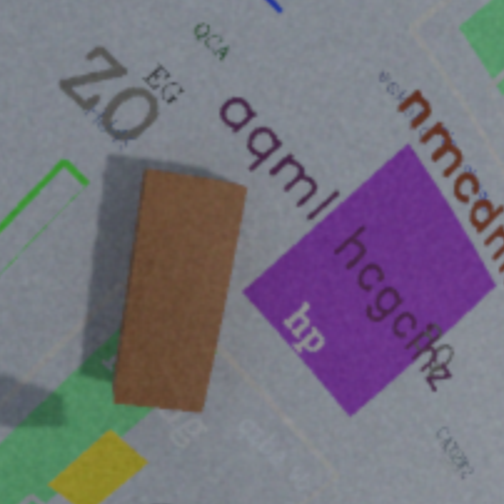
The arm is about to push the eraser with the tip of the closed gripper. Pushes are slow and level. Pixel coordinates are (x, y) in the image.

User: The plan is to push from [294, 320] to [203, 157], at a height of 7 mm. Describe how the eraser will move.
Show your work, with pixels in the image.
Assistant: In the image, it goes mostly up.
The center of mass is at [174, 292].
The push's line passes right of the center of mass.
Pushing up, right of the center of mass, turns it counterclockwise.
Answer: It slides, and turns counterclockwise by about 25° (seen from above).
